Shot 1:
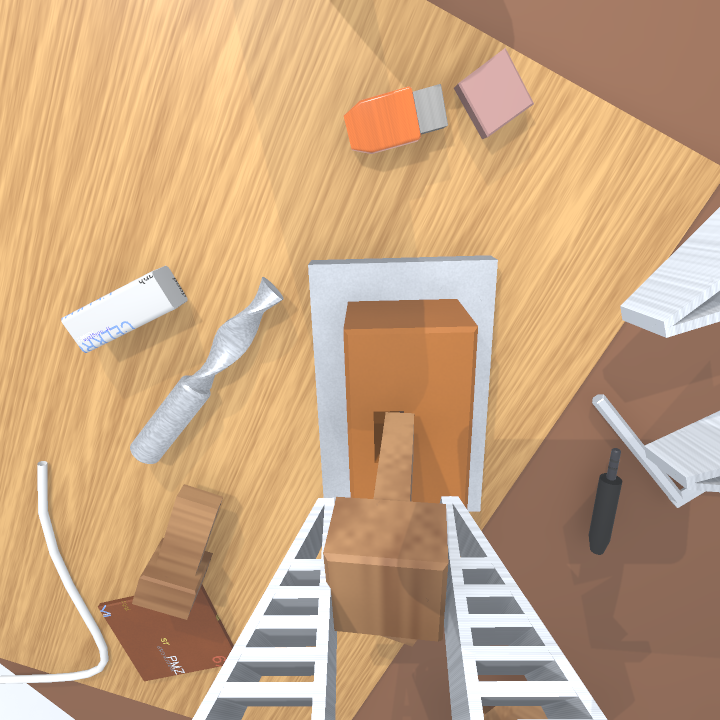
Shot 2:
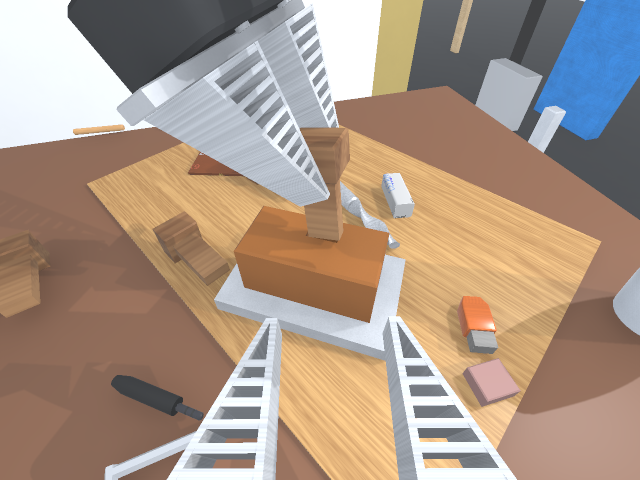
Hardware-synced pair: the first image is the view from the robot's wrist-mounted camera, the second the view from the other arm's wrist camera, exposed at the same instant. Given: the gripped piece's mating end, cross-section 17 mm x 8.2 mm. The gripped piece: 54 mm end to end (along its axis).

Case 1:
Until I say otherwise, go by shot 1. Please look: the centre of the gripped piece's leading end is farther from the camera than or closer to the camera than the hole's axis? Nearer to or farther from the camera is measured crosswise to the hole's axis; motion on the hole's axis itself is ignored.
Closer
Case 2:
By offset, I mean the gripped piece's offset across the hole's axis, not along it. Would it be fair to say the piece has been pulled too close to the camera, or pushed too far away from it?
pulled
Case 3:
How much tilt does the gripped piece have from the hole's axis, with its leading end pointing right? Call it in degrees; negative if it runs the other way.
7
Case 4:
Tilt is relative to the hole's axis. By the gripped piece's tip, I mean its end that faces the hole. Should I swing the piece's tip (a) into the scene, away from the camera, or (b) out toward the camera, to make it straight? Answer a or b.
a
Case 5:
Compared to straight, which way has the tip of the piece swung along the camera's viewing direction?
Toward the camera
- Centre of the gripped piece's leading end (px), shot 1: (399, 436)
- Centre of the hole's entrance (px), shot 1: (389, 437)
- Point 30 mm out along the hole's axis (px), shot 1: (394, 498)
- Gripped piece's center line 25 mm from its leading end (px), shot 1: (394, 497)
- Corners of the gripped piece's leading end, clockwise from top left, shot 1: (385, 412), (414, 413), (413, 459), (386, 458)
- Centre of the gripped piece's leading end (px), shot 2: (326, 233)
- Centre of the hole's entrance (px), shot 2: (323, 233)
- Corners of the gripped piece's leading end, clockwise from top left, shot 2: (313, 227), (343, 231), (339, 240), (308, 236)
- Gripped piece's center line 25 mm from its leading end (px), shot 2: (321, 193)
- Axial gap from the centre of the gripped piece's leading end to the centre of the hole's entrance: 3 mm
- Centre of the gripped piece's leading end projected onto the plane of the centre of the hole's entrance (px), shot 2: (326, 238)
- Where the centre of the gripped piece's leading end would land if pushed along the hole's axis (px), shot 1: (399, 430)
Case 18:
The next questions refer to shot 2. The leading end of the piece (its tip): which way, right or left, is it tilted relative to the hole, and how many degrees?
Right, 6°
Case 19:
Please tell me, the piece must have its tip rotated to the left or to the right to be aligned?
To the left.
